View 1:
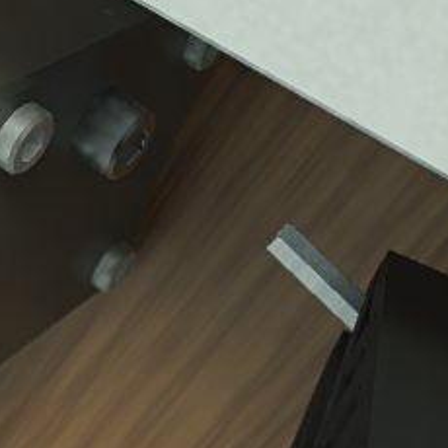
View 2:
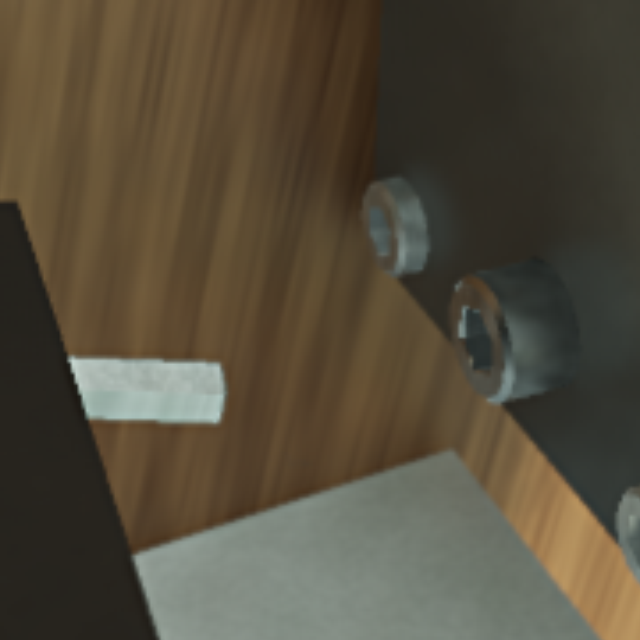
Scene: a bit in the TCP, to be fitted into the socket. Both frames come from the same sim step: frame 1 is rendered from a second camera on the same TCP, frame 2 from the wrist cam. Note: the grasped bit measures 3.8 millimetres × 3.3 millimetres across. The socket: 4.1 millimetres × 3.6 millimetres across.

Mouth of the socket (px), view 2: [476, 341]
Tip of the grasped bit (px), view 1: [276, 233]
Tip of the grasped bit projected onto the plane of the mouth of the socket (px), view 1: [142, 143]
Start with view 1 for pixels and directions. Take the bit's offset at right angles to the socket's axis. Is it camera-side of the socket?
No.
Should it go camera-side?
Yes.
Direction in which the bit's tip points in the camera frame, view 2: [0.95, 0.02, 0.32]
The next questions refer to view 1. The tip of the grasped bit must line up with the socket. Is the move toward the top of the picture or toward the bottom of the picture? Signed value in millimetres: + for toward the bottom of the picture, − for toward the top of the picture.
0.8
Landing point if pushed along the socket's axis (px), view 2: [465, 327]
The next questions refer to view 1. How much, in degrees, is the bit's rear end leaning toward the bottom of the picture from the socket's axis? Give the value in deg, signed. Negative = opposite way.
10
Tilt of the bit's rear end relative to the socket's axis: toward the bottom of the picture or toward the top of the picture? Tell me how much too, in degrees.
Down, 10°
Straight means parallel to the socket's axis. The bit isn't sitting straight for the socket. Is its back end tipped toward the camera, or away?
Away
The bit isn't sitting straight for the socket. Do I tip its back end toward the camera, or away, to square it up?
Toward
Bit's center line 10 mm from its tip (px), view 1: [352, 306]
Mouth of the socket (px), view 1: [134, 148]
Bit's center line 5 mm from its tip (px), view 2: [132, 388]
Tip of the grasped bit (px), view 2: [215, 392]
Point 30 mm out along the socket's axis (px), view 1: [398, 323]
